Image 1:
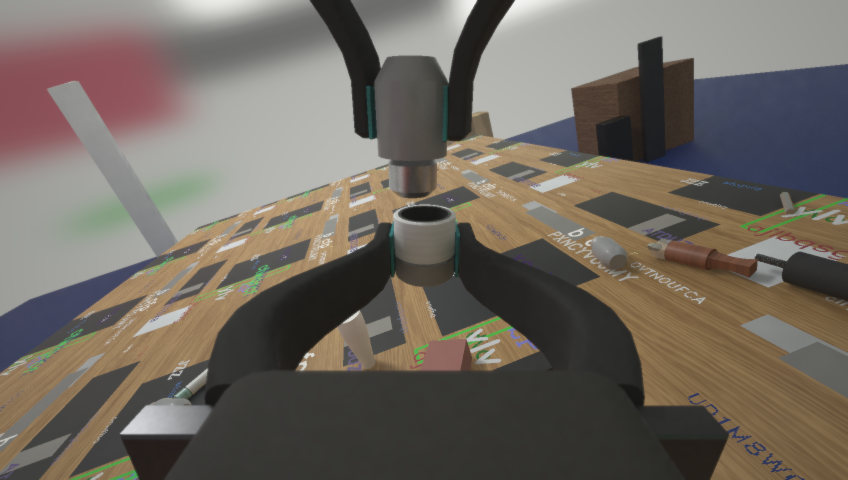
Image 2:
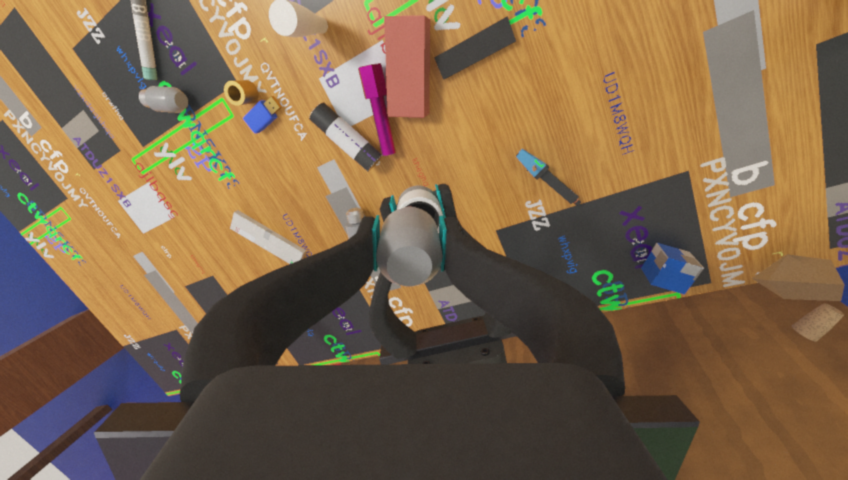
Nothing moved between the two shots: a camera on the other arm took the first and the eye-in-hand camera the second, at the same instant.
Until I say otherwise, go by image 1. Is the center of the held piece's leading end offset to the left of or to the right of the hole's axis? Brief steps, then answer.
Leading end at (413, 193), hole at (424, 213)
Gap along the axis ≈ 6.7 mm
Pushed straight in, it lands at (413, 211)
Its miss has a component of 11.4 px to the left
Scale that way ≈ 2.72 px/mm
Offset = 11.4 / 2.72 = 4.2 mm
=> left

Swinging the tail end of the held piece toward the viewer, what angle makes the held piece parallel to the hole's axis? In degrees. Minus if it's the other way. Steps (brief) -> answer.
If it were straight, the held piece would be seen about 75° from end-on
It's seen about 75° from end-on
Its tail end leans 75 - 75 = 0°
=> 0

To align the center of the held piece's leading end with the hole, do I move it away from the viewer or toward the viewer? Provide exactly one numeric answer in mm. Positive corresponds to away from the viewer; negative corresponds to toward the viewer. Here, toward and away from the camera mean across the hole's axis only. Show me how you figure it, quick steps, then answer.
Image 1: leading end at (413, 193), hole at (424, 213)
Image 2: leading end at (409, 222), hole at (419, 220)
Let g be the gap along the axis, d the offset away from image 1's camera, and s the offset to the right in image 1
s ≈ -4.2 mm
In image 1 it looks 7.1 mm out along the axis: 0.95 g + 0.32 d + 0.01 s = 7.1
In image 2 it looks 0.7 mm out along the axis: 0.34 g - 0.92 d - 0.18 s = 0.7
Solving: g = 6.7 mm, d = 2.5 mm
=> -2.5
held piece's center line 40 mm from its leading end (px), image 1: (411, 72)
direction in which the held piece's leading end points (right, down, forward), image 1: [0.00, 0.93, 0.38]
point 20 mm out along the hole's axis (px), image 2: (420, 236)
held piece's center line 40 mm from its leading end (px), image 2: (409, 261)
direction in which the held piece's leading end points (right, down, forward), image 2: [-0.04, -0.37, 0.93]
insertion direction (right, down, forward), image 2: [-0.04, -0.37, 0.93]
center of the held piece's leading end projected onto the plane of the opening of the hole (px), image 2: (409, 218)
